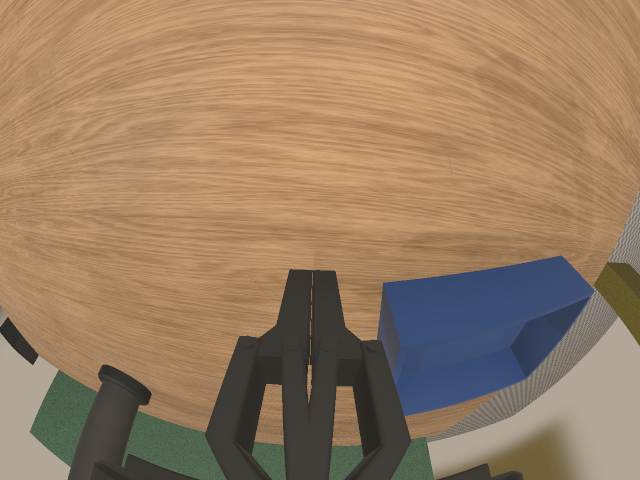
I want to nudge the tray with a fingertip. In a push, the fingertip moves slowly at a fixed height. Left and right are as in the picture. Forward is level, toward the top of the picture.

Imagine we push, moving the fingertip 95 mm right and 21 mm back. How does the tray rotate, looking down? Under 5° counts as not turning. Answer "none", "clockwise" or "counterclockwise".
clockwise
